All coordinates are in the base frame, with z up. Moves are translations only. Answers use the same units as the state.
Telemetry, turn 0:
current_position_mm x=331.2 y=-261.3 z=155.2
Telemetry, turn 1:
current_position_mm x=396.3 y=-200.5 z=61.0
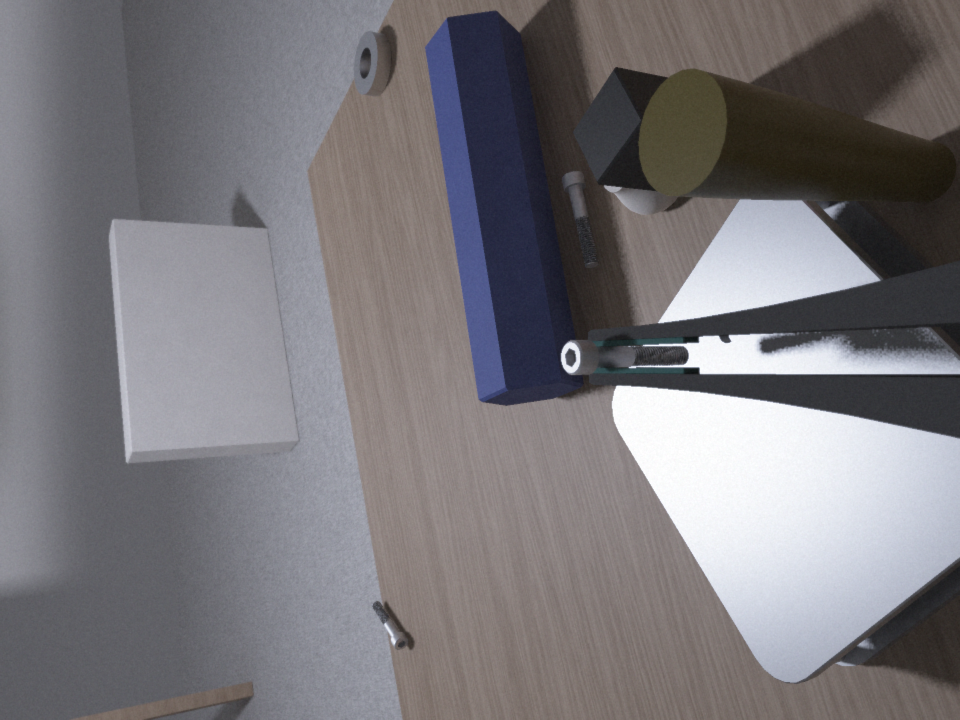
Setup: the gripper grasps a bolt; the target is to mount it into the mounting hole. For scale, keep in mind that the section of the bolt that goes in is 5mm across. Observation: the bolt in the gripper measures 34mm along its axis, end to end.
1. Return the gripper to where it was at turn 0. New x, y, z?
x=331.2 y=-261.3 z=155.2

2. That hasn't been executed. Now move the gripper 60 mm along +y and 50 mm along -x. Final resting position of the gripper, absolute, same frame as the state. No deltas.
x=346.3 y=-140.5 z=61.0
